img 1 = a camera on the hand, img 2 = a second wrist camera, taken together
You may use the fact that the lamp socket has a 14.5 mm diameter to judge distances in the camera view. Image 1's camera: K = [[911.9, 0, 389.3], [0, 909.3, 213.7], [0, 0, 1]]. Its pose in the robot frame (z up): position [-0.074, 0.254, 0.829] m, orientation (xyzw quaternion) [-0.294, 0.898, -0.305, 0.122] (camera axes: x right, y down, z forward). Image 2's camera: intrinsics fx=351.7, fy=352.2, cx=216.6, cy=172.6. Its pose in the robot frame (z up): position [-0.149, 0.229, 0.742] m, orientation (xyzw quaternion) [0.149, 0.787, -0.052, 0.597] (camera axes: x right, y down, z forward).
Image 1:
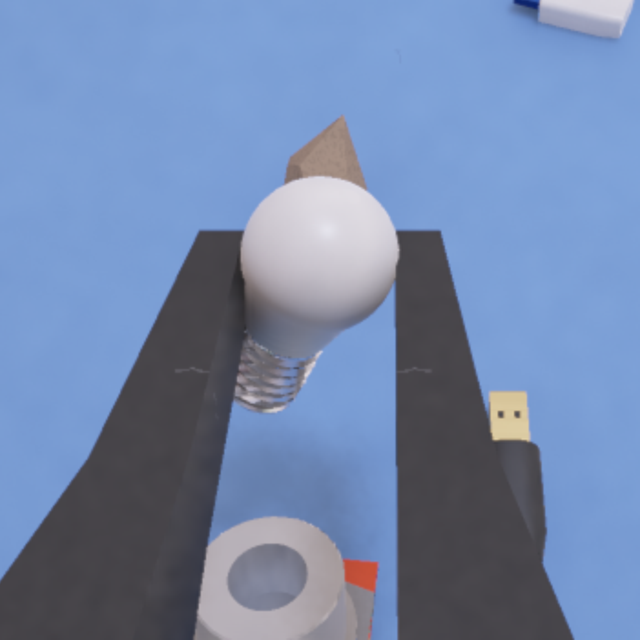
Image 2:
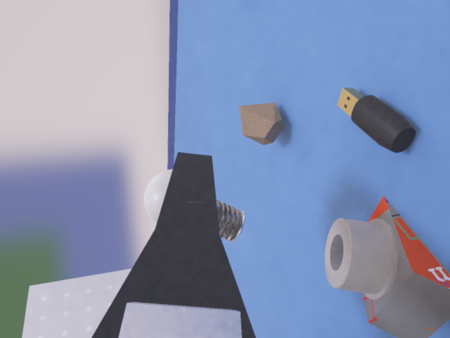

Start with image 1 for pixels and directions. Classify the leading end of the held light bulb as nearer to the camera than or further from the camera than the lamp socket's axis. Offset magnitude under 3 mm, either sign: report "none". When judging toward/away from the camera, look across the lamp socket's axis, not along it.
further
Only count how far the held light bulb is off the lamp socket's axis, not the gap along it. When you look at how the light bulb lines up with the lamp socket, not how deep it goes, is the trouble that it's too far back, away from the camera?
Yes
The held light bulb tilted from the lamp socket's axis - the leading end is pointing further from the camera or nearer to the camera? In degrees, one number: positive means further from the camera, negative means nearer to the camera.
9
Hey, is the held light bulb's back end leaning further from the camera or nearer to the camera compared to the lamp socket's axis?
nearer
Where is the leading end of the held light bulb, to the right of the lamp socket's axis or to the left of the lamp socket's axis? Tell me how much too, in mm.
right, 1 mm
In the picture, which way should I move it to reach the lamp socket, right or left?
left
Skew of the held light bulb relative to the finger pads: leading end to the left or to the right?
left
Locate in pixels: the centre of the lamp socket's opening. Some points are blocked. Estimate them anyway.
(267, 576)
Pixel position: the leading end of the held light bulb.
(256, 382)
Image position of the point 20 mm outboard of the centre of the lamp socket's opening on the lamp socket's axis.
(259, 498)
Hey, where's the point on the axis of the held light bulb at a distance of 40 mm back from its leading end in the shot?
(348, 197)
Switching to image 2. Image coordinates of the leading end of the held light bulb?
(236, 226)
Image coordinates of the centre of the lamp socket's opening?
(336, 252)
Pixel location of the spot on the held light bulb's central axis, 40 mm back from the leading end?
(148, 187)
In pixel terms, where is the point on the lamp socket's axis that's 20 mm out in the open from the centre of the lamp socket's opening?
(287, 244)
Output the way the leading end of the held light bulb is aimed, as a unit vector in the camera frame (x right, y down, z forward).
[0.86, 0.42, 0.30]
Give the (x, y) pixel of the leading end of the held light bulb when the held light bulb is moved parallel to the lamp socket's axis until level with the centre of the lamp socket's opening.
(333, 241)
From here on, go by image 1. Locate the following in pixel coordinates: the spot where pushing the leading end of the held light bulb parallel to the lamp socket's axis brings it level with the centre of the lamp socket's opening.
(273, 549)
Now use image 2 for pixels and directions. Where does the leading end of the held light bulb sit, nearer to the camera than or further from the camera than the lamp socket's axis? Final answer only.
further
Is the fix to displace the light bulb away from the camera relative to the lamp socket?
No
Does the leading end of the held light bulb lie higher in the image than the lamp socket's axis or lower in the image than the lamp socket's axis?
higher
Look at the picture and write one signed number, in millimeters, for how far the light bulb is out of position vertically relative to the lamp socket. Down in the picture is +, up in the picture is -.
-4 mm
